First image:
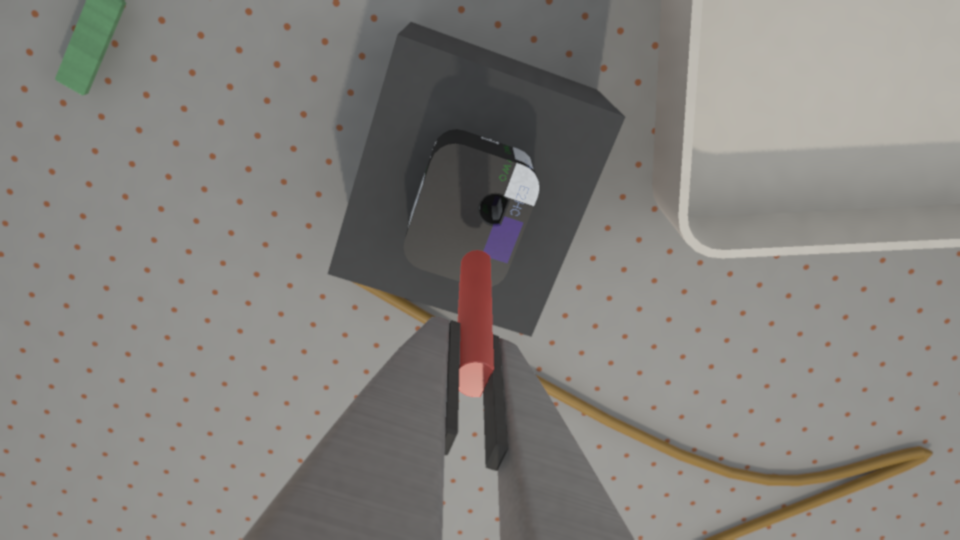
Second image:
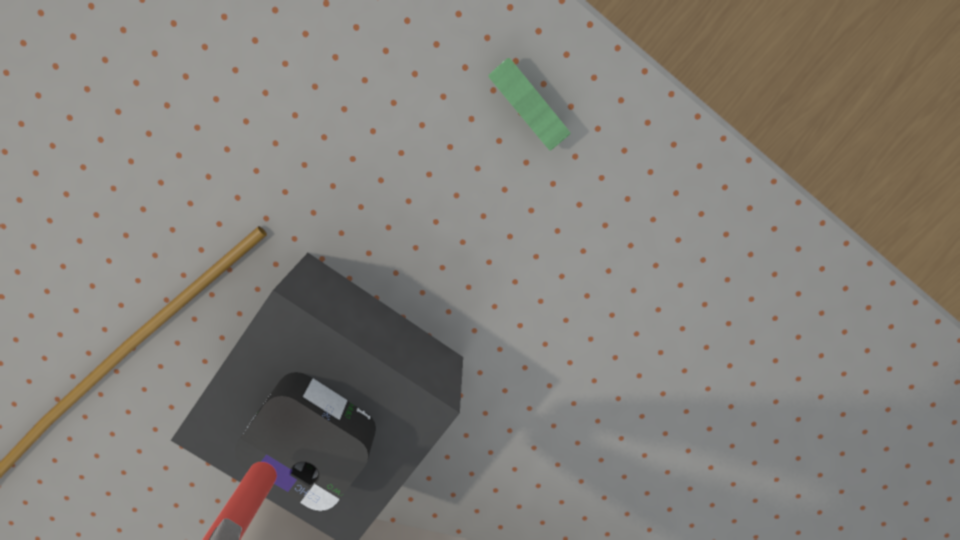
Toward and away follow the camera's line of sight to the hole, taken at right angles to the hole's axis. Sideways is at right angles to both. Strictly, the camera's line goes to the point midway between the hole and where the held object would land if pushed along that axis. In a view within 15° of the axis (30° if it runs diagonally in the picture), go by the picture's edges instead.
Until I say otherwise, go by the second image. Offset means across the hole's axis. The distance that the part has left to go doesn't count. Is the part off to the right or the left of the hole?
It's off to the left.
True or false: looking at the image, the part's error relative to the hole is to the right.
False
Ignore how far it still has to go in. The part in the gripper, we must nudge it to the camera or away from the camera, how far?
Away from the camera, 3 mm.
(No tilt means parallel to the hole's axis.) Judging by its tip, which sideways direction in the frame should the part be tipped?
Left
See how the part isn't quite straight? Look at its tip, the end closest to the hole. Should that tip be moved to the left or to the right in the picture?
Left
